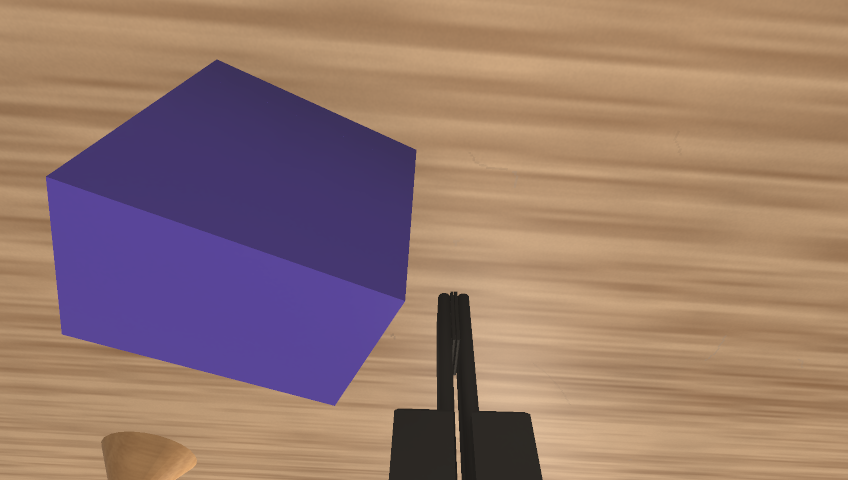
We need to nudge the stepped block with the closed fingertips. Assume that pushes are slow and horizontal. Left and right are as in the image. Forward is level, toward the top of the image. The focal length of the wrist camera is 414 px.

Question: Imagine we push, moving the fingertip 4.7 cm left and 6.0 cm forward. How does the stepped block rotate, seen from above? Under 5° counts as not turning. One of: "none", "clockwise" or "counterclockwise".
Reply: counterclockwise
